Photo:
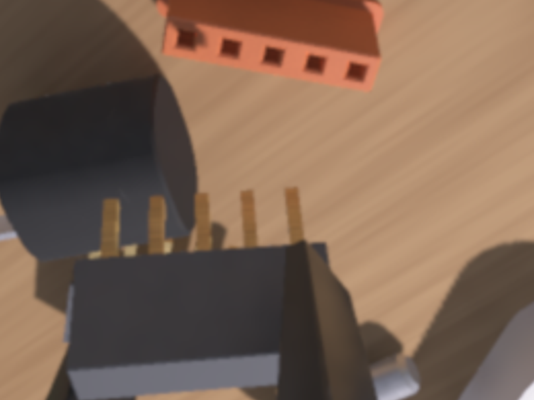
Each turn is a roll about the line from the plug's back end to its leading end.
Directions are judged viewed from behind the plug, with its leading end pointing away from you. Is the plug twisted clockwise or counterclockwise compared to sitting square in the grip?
clockwise

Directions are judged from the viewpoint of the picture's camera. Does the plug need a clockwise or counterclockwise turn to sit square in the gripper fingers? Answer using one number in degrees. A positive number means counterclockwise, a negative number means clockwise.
31

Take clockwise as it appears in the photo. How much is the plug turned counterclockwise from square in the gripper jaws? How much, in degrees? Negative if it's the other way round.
-31
